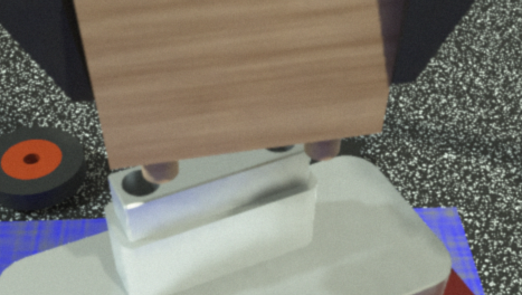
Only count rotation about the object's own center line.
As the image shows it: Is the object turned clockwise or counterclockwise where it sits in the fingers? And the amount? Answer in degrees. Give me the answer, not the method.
counterclockwise, 9 degrees

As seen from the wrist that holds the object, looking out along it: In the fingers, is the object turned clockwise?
no

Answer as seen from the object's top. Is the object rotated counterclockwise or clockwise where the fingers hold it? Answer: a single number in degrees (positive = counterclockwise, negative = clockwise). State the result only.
9

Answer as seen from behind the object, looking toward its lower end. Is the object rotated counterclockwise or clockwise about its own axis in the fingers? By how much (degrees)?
counterclockwise, 9 degrees
